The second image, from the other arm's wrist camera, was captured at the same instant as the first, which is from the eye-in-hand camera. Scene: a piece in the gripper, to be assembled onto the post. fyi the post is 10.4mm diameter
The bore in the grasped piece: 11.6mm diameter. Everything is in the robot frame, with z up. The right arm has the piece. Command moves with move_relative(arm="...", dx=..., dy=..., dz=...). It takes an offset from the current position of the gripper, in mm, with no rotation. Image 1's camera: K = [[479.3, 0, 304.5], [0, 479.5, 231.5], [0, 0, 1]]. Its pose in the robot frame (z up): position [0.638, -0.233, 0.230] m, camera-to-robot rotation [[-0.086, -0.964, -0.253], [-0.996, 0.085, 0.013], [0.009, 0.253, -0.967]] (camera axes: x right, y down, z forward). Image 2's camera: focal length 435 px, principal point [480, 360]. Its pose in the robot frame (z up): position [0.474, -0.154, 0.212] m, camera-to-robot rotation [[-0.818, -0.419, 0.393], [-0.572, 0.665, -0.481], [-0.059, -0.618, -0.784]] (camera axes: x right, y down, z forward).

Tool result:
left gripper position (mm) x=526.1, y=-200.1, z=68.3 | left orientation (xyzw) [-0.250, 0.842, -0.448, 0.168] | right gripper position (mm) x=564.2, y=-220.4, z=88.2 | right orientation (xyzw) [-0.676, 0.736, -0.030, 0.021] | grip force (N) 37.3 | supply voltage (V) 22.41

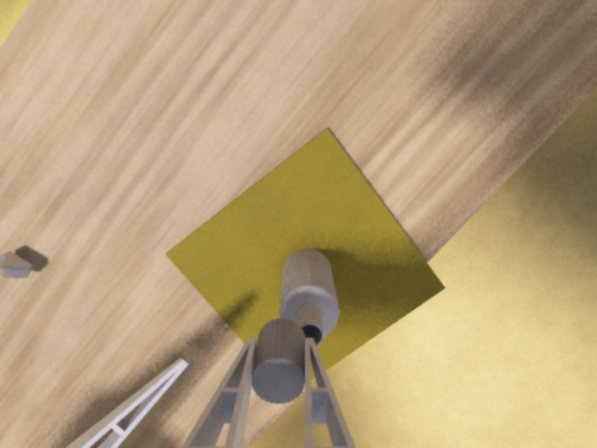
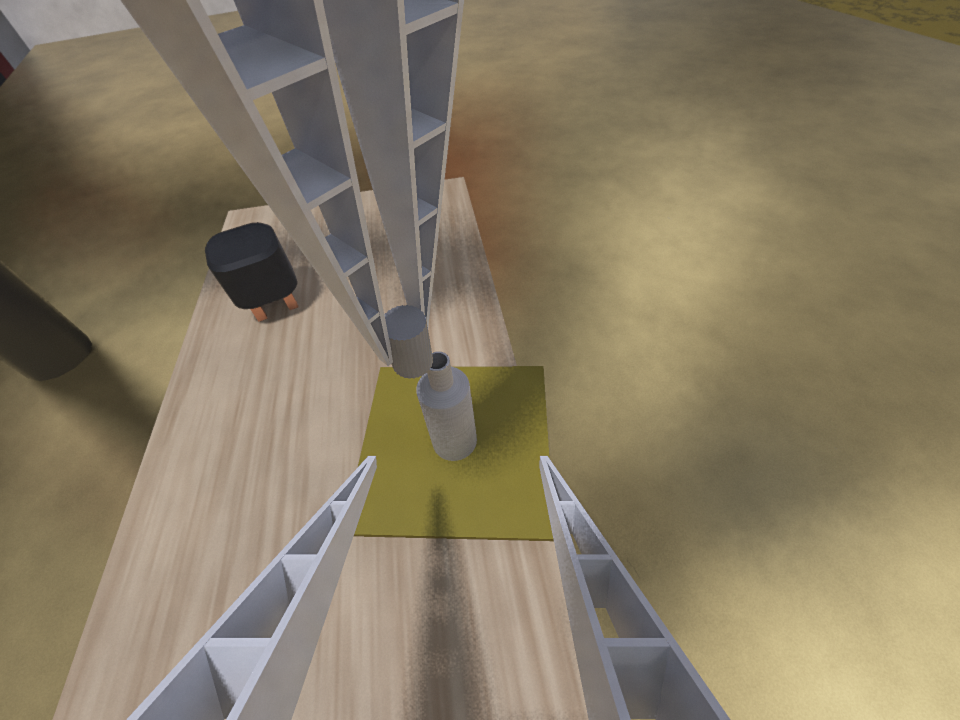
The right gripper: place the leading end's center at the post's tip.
move_relative(arm="right", dx=-3.5, dy=-9.5, dz=-7.5)

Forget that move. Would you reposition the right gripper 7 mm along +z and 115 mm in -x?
move_relative(arm="right", dx=-115.0, dy=0.0, dz=7.0)
